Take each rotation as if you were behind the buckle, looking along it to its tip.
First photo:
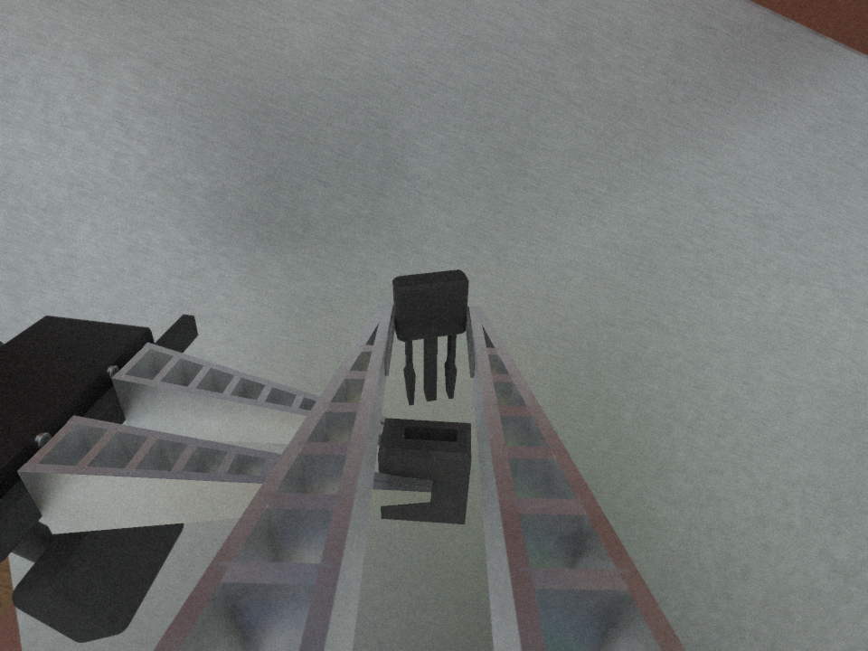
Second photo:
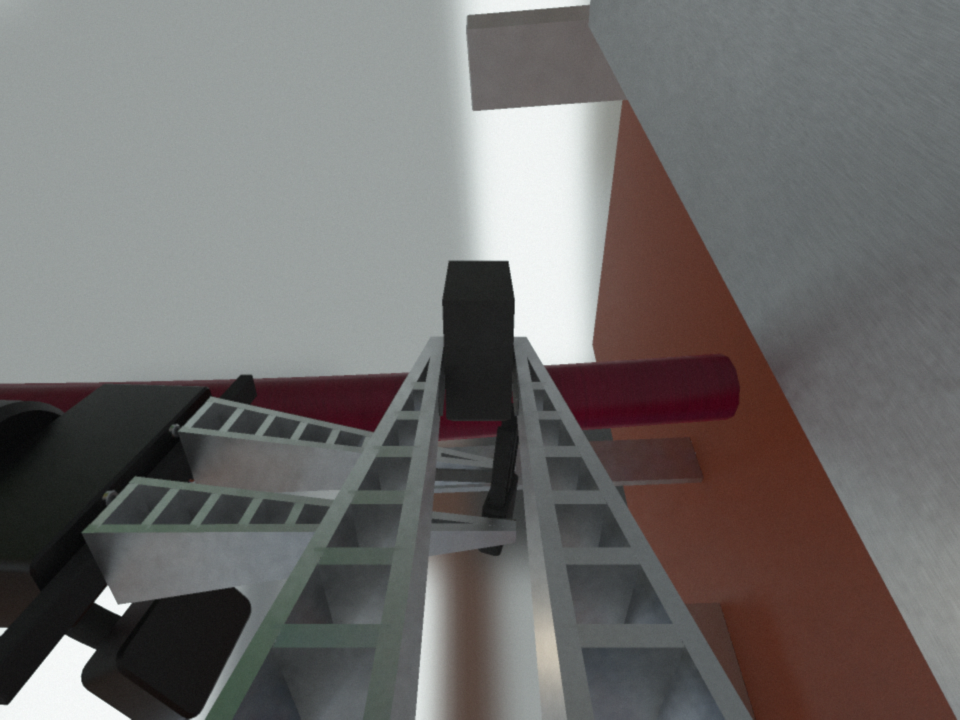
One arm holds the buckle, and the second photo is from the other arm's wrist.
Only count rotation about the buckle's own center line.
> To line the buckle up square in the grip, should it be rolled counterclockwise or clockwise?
clockwise
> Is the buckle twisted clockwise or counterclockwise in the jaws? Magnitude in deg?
13 degrees counterclockwise
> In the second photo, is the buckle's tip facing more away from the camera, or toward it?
toward
